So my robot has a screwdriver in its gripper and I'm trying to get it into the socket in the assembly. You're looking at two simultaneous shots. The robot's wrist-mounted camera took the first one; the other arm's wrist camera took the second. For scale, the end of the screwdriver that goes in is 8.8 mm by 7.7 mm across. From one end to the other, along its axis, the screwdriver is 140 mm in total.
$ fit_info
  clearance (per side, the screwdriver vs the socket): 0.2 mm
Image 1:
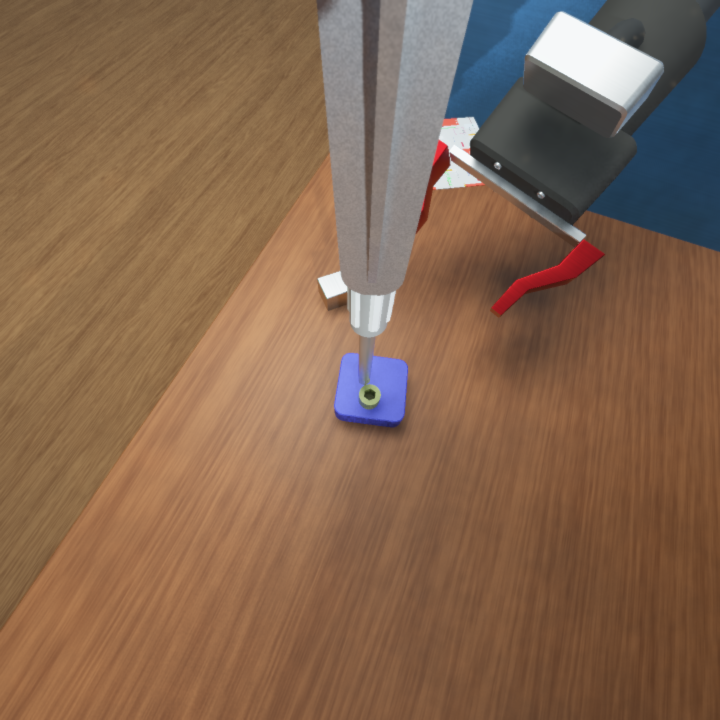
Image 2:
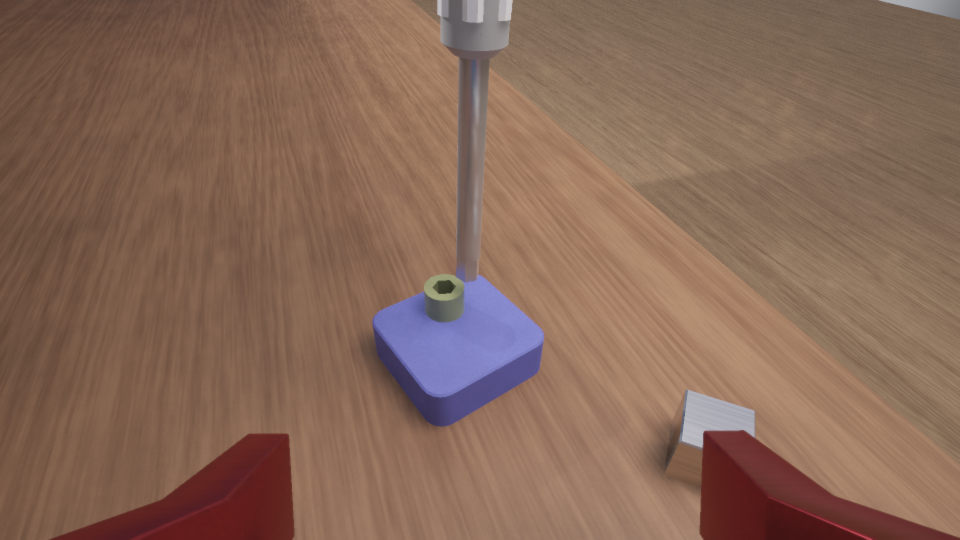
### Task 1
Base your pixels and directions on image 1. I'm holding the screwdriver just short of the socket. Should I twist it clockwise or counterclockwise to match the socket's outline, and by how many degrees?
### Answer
Clockwise, 12.5 degrees.

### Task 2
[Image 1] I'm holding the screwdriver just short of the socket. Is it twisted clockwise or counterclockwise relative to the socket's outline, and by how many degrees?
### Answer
Counterclockwise, 12.5 degrees.

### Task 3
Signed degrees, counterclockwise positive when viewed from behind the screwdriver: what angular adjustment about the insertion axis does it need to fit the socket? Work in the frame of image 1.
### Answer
-12.5

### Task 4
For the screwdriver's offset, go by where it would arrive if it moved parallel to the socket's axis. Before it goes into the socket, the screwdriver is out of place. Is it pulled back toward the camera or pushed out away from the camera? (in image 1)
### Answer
Pushed out

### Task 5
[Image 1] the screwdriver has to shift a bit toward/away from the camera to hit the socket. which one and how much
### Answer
toward, 7.3 mm

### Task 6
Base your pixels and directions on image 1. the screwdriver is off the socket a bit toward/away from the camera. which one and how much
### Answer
away, 7.3 mm

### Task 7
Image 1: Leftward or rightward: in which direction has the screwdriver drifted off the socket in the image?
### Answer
Leftward
